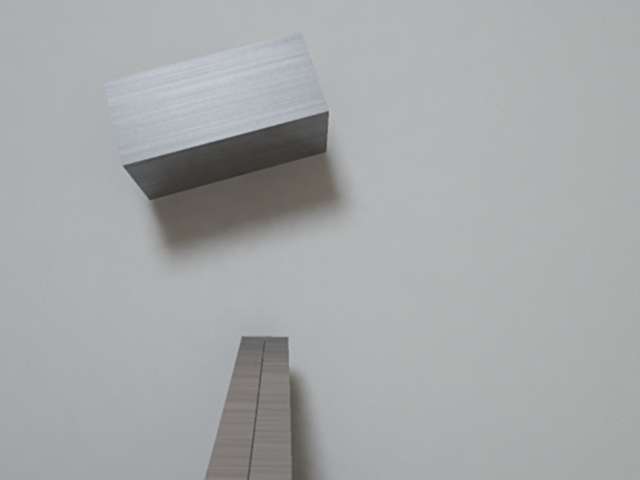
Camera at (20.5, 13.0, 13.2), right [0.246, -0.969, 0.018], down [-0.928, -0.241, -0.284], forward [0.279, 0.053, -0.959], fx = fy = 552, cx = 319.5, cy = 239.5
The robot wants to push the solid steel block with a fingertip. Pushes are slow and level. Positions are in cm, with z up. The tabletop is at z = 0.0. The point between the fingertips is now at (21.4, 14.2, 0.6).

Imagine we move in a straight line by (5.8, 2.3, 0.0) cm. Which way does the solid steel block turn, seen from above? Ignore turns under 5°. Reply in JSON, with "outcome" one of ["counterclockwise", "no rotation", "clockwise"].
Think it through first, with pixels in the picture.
The push goes from (266, 348) to (240, 104).
In the picture, it goes mostly up.
The center of mass is at (222, 119). Projected to the push's height, it's at (225, 128).
The push's line passes right of the center of mass.
Pushing up, right of the center of mass, turns it counterclockwise.
Answer: {"outcome": "counterclockwise"}
